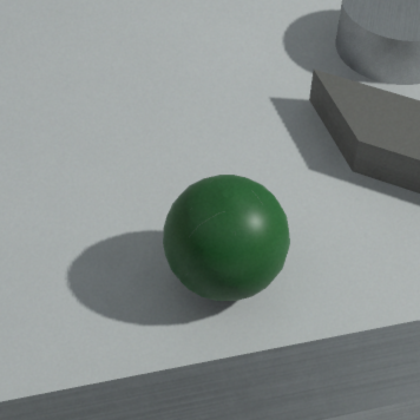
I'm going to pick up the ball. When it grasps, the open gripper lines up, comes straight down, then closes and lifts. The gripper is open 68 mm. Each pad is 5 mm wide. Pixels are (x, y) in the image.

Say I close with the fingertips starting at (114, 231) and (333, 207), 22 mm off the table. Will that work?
Yes
